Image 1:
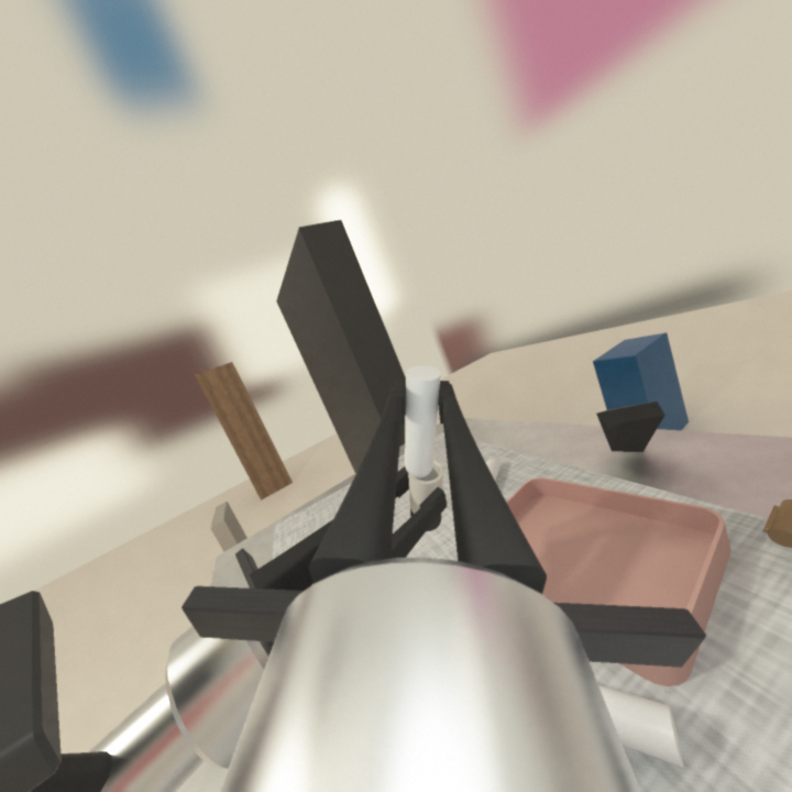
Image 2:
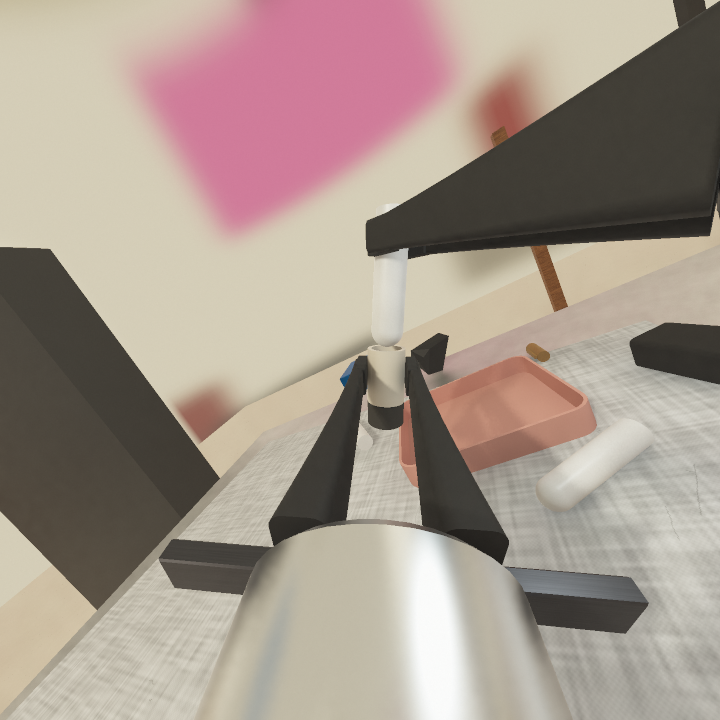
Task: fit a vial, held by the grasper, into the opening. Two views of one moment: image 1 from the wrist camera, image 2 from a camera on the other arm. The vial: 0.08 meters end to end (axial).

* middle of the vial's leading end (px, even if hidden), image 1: (418, 473)
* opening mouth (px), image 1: (425, 470)
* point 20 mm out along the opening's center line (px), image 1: (425, 449)
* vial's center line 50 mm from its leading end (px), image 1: (421, 415)
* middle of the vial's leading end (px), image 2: (386, 346)
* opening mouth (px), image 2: (386, 348)
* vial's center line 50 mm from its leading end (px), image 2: (390, 263)
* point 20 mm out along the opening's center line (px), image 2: (387, 317)
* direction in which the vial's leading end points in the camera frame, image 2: [-0.03, 0.98, 0.21]
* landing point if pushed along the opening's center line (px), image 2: (386, 350)
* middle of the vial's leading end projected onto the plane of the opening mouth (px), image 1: (418, 475)

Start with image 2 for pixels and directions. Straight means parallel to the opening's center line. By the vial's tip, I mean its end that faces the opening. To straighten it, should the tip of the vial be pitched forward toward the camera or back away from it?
The tip should be pitched back away from the camera.

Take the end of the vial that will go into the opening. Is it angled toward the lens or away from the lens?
Toward the lens

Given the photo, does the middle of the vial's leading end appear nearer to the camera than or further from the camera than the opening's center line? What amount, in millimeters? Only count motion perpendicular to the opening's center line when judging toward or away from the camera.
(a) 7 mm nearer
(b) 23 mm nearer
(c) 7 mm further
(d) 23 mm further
a

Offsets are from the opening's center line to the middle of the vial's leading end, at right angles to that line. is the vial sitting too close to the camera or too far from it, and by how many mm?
too close to the camera, 7 mm

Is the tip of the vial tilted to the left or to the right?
The tip is tilted to the left.
